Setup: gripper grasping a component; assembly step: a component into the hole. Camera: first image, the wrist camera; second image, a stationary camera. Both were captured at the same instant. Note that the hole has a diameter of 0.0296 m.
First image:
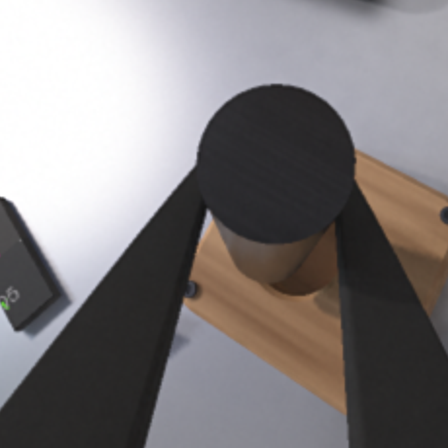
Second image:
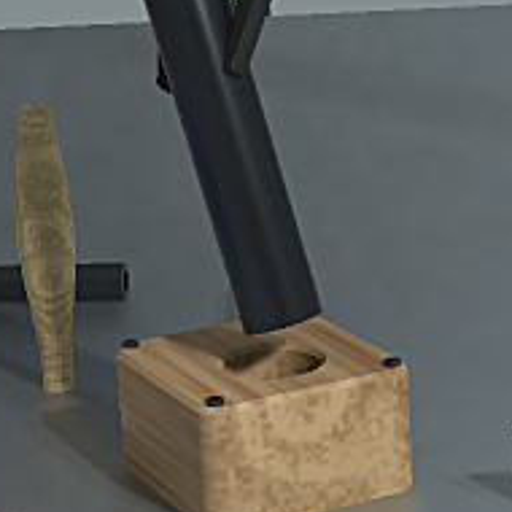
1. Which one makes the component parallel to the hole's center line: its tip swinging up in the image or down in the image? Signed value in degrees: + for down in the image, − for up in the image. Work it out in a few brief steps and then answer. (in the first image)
Tip at x=268, y=239
50 mm back along its center line: x=271, y=216
If it were straight, that would be at x=213, y=220
The difference has a component of 3.4 px up in the image
At about 4.47 px/mm, that's 3.4 / 4.47 = 0.8 mm
Its tail end leans asin(0.8 / 50) = 1° that way, so its tip points down in the image
So: -1

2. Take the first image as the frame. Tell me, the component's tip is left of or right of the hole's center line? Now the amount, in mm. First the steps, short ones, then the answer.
Tip at x=268, y=239, hole at x=296, y=245
Gap along the axis ≈ 13.2 mm
Pushed straight in, it lands at x=279, y=243
Its miss has a component of 17.2 px left
Scale that way ≈ 3.1 px/mm
Offset = 17.2 / 3.1 = 5.5 mm
So: Left, 5.5 mm

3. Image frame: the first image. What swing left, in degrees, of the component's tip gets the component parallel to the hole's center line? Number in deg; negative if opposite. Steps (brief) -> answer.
Tip at x=268, y=239
50 mm back along its center line: x=271, y=216
If it were straight, that would be at x=213, y=220
The difference has a component of 55.5 px right
At about 4.12 px/mm, that's 55.5 / 4.12 = 13.5 mm
Its tail end leans asin(13.5 / 50) = 16° that way, so its tip points left
So: -16

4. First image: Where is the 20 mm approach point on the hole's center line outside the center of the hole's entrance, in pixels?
x=281, y=239

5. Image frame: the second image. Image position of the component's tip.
x=283, y=321

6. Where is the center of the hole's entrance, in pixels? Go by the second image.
x=271, y=360

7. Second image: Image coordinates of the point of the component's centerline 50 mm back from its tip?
x=234, y=158

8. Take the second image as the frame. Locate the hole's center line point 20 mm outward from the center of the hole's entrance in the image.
x=267, y=296

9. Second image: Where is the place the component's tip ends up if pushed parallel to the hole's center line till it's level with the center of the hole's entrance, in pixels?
x=285, y=364

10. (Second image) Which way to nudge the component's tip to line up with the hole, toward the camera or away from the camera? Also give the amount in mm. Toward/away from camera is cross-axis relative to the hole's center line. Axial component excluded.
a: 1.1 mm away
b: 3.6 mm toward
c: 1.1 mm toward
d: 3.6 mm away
d

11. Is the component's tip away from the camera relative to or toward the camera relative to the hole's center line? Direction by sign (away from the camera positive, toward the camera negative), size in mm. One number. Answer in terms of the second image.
-3.6
